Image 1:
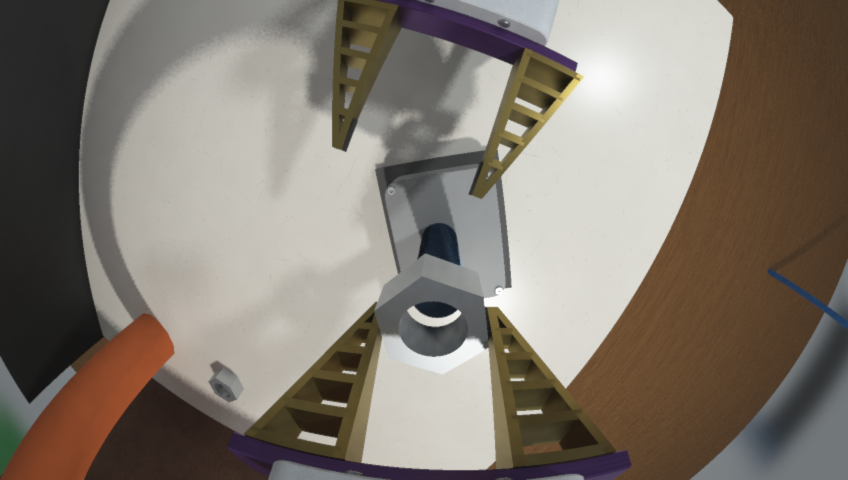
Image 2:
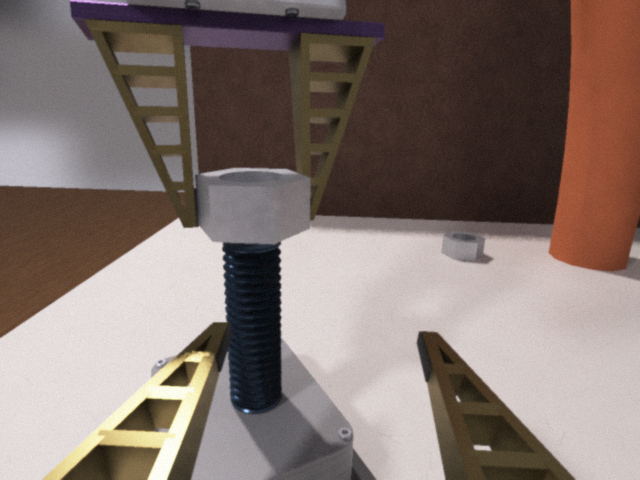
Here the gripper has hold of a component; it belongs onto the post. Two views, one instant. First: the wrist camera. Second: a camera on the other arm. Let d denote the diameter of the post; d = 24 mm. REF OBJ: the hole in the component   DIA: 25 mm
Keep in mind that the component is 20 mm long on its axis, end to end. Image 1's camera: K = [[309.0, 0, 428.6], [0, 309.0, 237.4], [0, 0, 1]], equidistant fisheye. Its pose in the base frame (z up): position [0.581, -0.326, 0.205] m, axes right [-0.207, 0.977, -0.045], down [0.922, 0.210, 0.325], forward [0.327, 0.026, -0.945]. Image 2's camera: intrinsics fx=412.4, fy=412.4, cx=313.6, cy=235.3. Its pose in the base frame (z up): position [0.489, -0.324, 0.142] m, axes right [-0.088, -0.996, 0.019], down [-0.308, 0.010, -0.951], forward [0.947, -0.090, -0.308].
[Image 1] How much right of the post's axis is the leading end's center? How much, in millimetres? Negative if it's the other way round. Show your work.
Leading end at (434, 302), post at (437, 297)
Gap along the axis ≈ 5.4 mm
Pushed straight on, it lands at (435, 295)
Its miss has a component of 2.1 px left
Scale that way ≈ 2.32 px/mm
Offset = 2.1 / 2.32 = 0.9 mm
=> -0.9
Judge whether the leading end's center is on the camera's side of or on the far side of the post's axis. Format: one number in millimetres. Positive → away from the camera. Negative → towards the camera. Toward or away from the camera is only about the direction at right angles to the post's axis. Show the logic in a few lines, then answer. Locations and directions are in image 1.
Image 1: leading end at (434, 302), post at (437, 297)
Image 2: leading end at (253, 227), post at (251, 240)
Let g be the gap along the axis, d the offset away from image 1's camera, and s the offset to the right in image 1
s ≈ -0.9 mm
In image 1 it looks 2.2 mm out along the axis: 0.5 g + 0.87 d + 0.01 s = 2.2
In image 2 it looks 5.0 mm out along the axis: 0.95 g + 0.32 d - 0.04 s = 5.0
Solving: g = 5.4 mm, d = -0.6 mm
=> -0.6
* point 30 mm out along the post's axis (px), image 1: (435, 339)
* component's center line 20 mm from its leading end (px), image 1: (433, 330)
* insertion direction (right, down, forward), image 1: [0.04, -0.32, 0.94]
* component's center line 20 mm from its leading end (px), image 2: (252, 177)
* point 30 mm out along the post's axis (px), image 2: (249, 165)
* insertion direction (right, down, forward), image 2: [-0.02, 0.95, 0.31]
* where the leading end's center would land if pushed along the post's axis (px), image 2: (254, 240)
